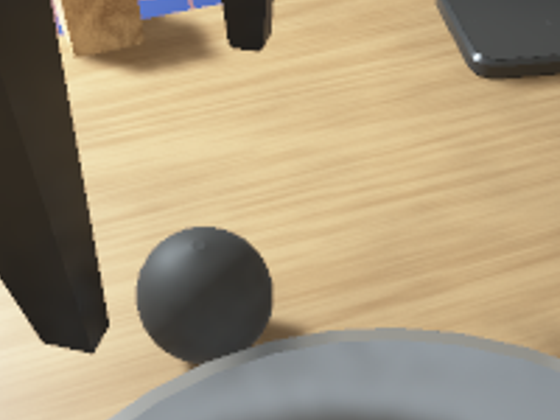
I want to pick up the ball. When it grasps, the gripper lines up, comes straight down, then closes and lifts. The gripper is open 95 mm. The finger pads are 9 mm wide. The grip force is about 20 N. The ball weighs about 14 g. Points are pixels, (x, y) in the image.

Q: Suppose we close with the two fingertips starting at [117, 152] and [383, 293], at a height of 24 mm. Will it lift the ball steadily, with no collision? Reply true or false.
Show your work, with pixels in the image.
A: Way in: clear.
Between the pads: nothing. They close 2 mm to the side of it.
Answer: false
